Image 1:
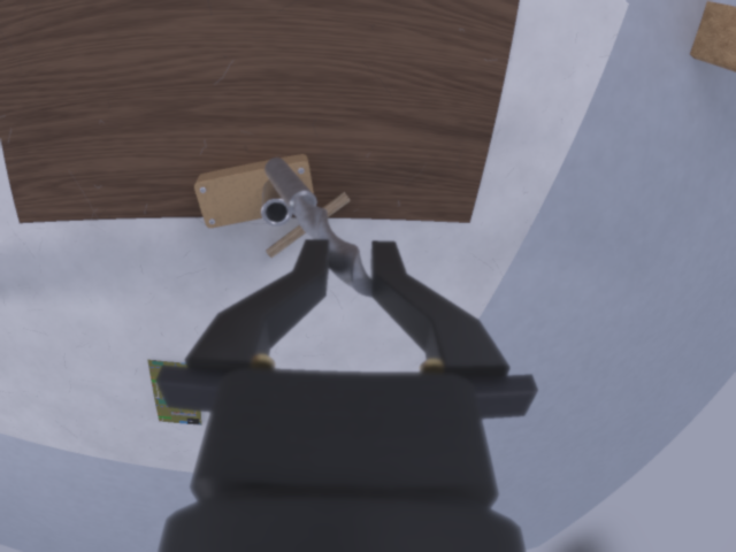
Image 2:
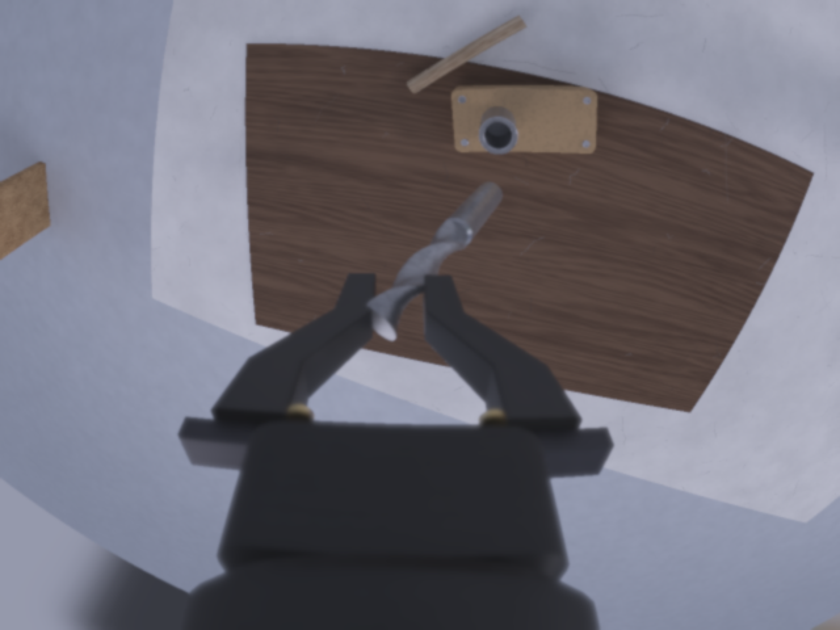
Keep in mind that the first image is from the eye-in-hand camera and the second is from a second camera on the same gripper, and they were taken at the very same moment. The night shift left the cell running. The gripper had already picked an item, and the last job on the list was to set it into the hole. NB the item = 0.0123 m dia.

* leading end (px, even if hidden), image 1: (275, 167)
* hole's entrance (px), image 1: (276, 213)
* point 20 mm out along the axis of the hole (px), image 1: (277, 229)
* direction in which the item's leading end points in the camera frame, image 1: [-0.39, -0.53, 0.75]
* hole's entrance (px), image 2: (498, 135)
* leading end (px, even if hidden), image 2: (490, 193)
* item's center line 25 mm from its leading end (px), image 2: (475, 210)
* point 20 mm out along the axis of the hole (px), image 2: (498, 146)
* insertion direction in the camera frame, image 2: [0.19, -0.56, 0.81]
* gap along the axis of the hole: 1.3 mm
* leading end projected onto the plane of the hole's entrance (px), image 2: (490, 192)
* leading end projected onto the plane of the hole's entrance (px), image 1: (275, 166)
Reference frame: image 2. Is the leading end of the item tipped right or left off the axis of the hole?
right
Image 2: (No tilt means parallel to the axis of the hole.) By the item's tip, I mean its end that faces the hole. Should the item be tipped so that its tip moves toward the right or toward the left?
Its tip should move toward the left.
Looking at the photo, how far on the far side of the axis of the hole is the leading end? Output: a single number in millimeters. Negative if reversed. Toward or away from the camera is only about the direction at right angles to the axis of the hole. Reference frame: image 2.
27.8
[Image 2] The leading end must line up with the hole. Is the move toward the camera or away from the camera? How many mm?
27.8 mm toward
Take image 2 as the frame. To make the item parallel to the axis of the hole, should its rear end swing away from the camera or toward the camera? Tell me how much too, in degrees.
1 degree away
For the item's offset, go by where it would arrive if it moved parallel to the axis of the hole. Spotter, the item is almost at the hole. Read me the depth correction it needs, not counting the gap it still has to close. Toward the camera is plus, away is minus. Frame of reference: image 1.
-28.0 mm
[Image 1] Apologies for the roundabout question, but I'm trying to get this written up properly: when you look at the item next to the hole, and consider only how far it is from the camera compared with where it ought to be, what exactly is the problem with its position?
It's too close to the camera
